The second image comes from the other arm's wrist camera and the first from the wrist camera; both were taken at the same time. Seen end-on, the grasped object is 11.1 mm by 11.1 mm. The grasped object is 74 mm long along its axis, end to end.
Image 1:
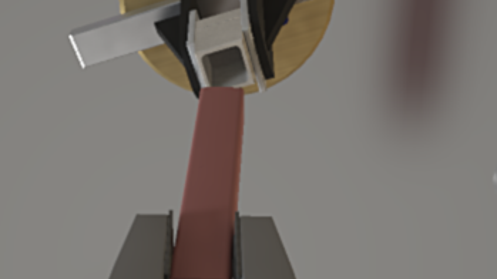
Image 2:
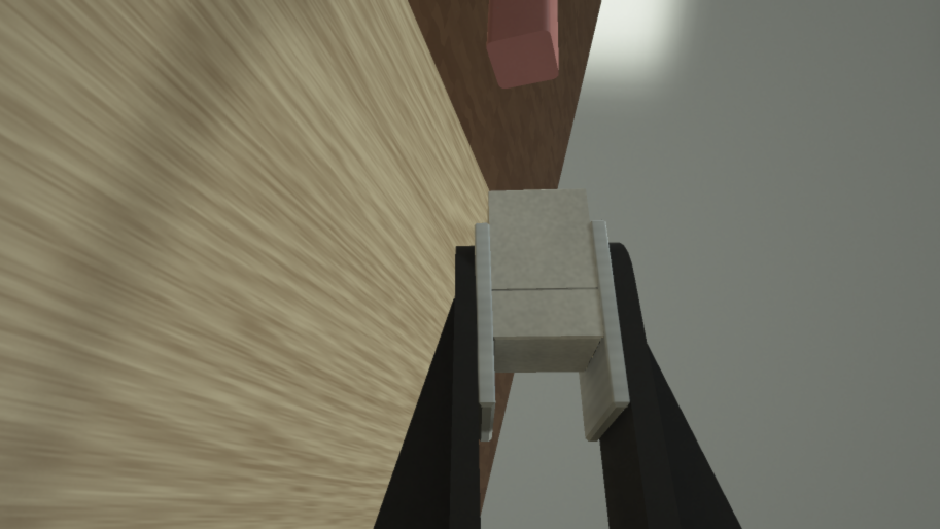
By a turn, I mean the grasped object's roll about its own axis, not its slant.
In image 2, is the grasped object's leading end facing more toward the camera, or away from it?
toward
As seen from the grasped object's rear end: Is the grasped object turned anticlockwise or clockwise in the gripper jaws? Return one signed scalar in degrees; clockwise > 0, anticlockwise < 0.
-3
